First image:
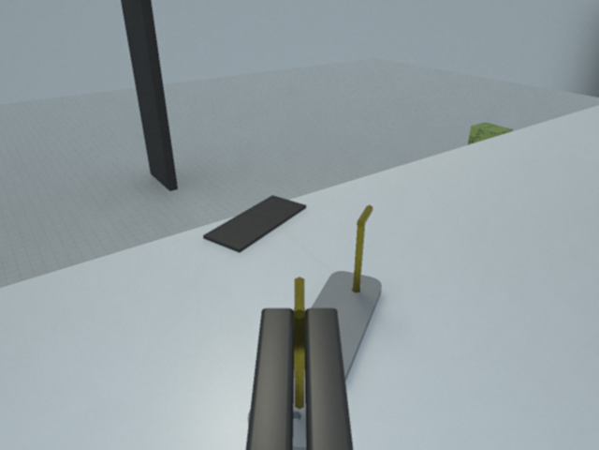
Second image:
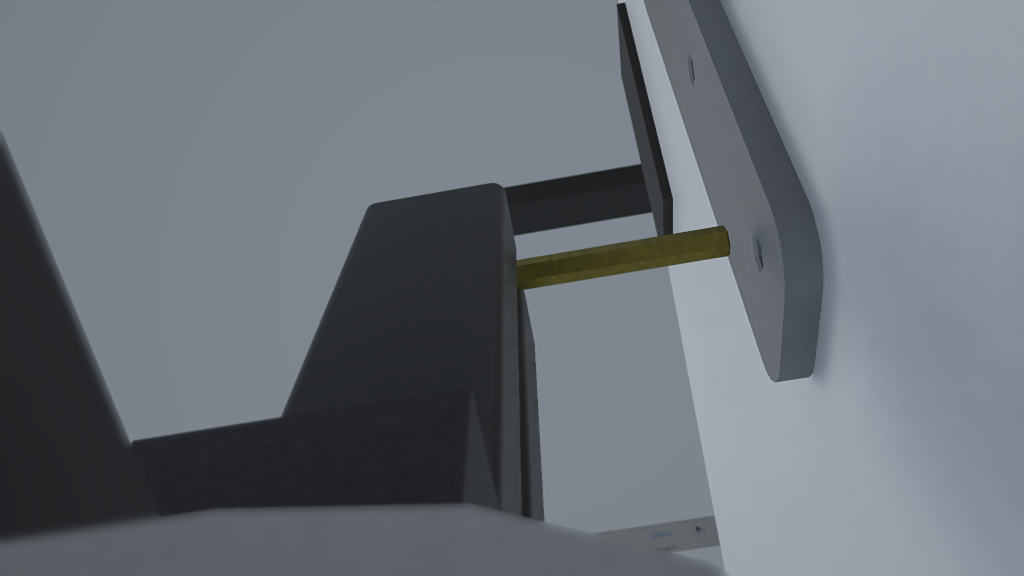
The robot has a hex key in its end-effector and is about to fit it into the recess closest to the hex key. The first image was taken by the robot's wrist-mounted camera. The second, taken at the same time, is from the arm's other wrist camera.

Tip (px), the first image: (299,405)
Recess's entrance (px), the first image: (295,415)
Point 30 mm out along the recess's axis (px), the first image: (294,359)
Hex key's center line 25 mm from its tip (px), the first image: (299,358)
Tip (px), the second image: (727,240)
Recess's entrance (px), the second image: (757,252)
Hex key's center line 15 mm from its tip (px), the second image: (617,258)
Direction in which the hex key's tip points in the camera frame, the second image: [0.98, -0.16, -0.07]
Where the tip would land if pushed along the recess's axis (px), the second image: (753,236)
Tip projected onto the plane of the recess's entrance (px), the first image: (299,411)

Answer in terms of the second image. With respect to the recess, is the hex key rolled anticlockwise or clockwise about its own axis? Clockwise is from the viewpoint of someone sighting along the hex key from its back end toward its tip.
Anticlockwise

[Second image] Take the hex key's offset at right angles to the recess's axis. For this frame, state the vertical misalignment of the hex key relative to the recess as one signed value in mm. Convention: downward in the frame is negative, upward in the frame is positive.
+2.3 mm

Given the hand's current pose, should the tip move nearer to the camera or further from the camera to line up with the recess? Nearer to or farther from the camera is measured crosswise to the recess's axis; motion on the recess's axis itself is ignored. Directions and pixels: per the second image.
Nearer

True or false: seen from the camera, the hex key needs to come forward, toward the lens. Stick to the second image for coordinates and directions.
True

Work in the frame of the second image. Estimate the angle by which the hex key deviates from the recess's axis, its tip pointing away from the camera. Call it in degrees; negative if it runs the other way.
0.0

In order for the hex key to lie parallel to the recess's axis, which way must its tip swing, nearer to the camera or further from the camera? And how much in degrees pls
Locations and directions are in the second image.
0.0°

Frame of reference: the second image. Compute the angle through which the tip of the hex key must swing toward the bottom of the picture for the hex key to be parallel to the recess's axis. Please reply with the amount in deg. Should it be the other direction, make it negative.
0.0

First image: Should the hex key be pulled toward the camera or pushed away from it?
pulled
